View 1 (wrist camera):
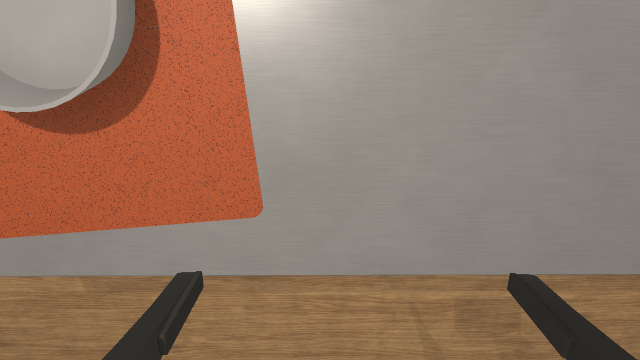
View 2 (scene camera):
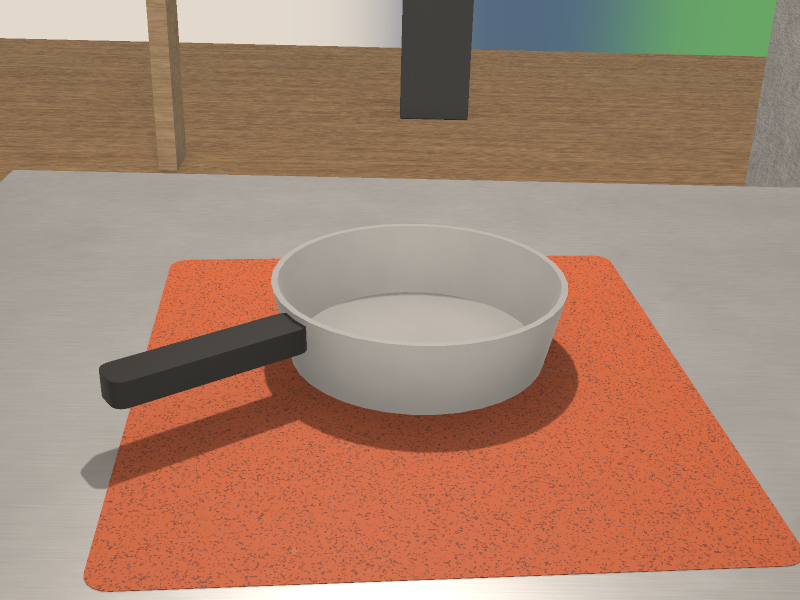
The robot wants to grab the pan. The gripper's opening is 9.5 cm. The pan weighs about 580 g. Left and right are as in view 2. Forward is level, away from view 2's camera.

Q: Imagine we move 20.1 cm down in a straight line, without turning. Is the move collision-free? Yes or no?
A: Yes
